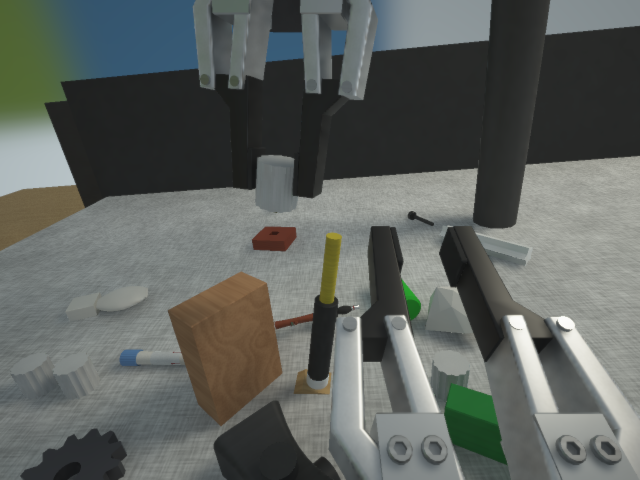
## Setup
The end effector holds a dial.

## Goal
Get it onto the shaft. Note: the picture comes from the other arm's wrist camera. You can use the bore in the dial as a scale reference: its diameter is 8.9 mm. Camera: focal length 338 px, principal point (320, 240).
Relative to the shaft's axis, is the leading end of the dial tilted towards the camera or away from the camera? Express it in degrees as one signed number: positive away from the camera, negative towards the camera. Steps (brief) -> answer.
Leading end at (276, 204)
20 mm back along its center line: (279, 166)
If it were straight, that would be at (277, 166)
The difference has a component of 0.3 px towards the camera
At about 0.52 px/mm, that's 0.3 / 0.52 = 0.6 mm
Its rear end leans asin(0.6 / 20) = 2° that way, so its leading end points away from the camera
Answer: +2
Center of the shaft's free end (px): (334, 235)
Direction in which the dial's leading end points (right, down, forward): [-0.13, 0.88, 0.45]
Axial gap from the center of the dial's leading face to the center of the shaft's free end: 15.5 mm
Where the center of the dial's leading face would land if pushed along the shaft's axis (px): (275, 231)
